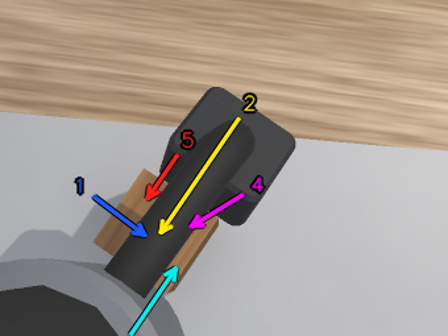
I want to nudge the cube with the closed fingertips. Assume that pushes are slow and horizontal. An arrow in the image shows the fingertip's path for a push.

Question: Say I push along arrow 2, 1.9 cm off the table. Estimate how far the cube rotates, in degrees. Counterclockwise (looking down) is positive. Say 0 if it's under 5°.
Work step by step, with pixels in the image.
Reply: The push goes from (238, 118) to (160, 232).
In the image, it goes mostly down.
The center of mass is at (160, 233).
The push's line passes through the center of mass.
Pushing down, through the center of mass, slides it with almost no turn.
Answer: 0
